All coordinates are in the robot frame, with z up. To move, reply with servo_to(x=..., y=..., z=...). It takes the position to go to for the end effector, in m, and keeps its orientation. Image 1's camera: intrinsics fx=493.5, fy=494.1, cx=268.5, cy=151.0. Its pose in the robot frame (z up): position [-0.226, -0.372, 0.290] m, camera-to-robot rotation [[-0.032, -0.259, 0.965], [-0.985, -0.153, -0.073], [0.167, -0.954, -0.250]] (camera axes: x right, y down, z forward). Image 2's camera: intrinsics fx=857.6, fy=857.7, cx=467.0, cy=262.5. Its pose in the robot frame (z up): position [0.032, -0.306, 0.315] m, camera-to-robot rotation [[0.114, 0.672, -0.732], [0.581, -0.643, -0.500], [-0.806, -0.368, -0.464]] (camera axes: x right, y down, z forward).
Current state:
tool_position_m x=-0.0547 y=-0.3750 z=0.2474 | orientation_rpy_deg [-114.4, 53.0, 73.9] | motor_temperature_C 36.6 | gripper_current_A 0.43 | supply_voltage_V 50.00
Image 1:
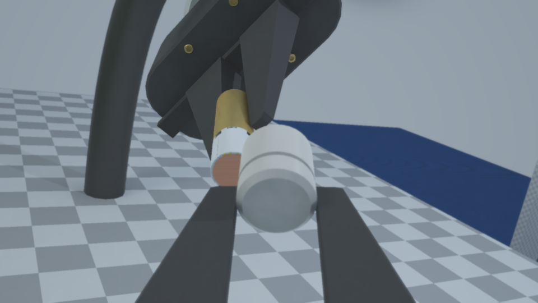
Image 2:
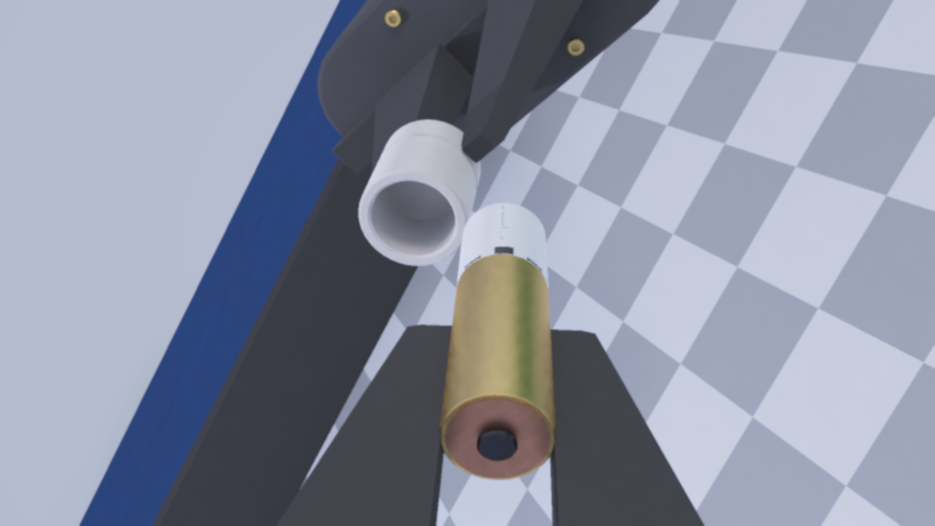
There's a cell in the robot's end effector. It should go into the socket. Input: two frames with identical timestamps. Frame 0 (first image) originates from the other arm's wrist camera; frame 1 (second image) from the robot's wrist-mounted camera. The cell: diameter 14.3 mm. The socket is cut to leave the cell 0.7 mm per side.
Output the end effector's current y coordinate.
-0.3750
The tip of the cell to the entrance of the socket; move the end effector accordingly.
servo_to(x=-0.0654, y=-0.3865, z=0.2579)
